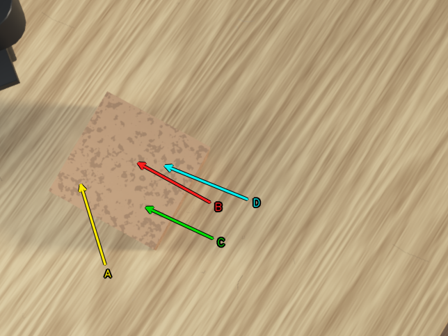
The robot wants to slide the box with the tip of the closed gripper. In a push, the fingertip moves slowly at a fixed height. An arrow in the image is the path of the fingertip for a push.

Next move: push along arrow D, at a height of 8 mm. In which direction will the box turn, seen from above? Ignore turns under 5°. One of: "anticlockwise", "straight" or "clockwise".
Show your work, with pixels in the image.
The push goes from (247, 199) to (165, 166).
In the image, it goes mostly left.
The center of mass is at (132, 173).
The push's line passes above the center of mass.
Pushing left, above the center of mass, turns it counterclockwise.
Answer: anticlockwise
